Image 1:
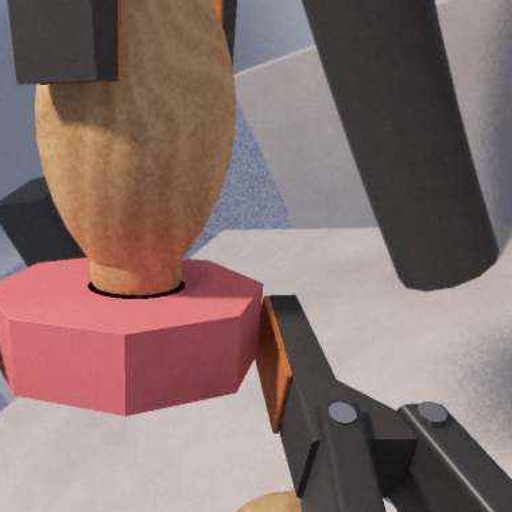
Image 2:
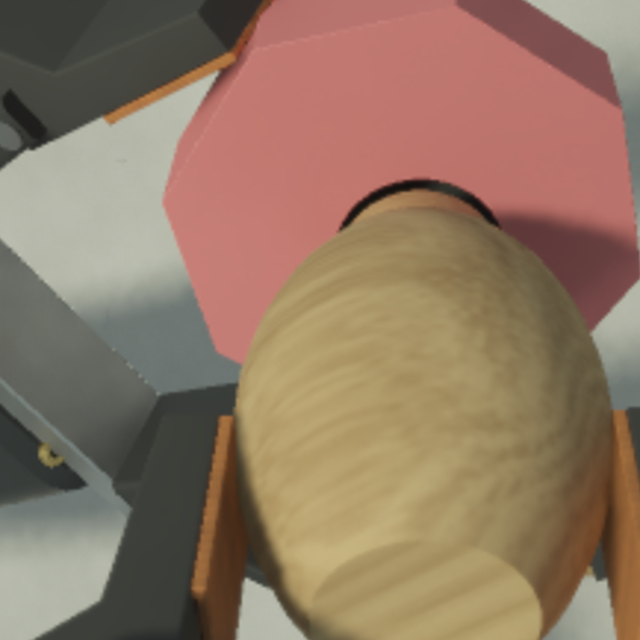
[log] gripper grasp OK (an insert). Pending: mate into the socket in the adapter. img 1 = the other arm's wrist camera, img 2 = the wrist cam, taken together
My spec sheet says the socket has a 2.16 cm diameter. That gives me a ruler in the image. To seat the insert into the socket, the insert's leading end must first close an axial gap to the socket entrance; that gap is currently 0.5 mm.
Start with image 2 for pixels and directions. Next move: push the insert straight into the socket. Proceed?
Yes. It's lined up and straight, so push it straight in.
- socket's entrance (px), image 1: (136, 284)
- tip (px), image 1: (136, 282)
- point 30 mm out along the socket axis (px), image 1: (135, 143)
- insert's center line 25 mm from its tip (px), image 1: (135, 166)
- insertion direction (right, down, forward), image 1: [0.02, 0.95, 0.32]
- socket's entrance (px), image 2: (419, 254)
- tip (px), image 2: (419, 256)
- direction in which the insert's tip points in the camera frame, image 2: [0.03, -0.64, 0.77]
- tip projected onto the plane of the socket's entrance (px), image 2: (419, 254)
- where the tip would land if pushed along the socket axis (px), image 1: (136, 284)
